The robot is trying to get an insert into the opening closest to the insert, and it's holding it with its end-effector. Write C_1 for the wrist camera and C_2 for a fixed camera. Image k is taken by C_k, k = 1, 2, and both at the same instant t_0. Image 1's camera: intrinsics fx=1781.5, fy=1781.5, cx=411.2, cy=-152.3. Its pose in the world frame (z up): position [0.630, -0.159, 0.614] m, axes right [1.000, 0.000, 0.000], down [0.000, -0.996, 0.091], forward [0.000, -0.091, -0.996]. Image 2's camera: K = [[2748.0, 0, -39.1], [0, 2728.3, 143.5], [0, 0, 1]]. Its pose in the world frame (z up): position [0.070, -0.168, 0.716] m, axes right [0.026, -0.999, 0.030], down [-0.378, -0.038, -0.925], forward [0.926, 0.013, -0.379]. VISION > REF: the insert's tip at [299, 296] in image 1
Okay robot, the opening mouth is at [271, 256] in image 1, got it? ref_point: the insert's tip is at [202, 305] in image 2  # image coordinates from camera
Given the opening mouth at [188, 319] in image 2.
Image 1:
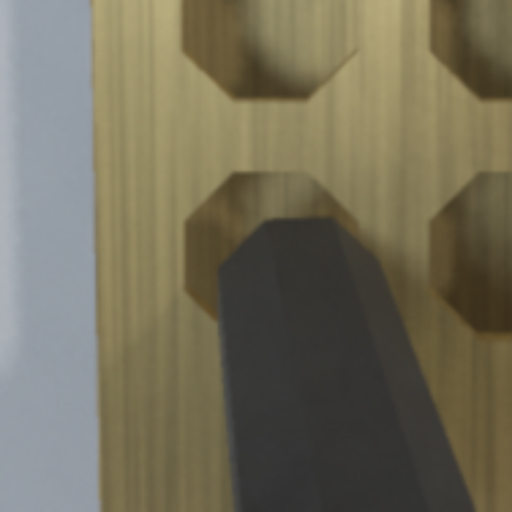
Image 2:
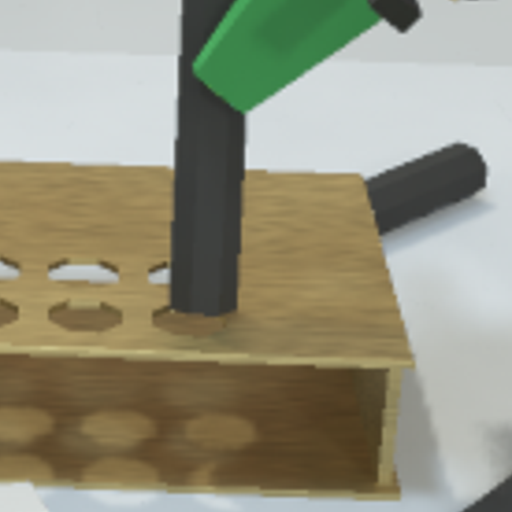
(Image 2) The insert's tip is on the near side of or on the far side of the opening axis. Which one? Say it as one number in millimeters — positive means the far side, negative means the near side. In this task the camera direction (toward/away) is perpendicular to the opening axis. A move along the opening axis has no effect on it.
3

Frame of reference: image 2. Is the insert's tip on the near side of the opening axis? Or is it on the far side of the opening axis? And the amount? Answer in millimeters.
3 mm to the far side

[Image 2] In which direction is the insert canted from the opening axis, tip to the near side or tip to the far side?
near side

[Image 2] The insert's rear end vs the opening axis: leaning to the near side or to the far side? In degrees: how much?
7.8 degrees to the far side

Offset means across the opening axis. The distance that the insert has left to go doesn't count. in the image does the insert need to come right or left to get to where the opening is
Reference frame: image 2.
left

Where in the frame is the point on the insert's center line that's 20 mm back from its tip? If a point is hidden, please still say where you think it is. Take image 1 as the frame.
[317, 378]

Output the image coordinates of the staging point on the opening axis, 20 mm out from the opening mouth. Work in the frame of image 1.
[252, 334]

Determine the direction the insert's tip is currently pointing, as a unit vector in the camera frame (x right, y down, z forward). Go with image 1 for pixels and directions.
[-0.14, -0.08, 0.99]

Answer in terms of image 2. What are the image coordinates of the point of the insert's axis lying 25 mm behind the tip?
[207, 197]

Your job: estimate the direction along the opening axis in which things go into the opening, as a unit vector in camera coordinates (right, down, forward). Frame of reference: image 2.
[-0.03, 0.93, 0.38]

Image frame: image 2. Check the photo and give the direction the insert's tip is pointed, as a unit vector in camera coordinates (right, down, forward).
[-0.02, 0.97, 0.25]

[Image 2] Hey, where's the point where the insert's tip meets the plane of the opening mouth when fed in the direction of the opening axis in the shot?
[201, 314]

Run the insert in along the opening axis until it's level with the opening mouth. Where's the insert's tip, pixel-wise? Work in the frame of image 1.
[300, 288]

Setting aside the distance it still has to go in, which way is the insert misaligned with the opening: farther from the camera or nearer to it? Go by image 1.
Farther
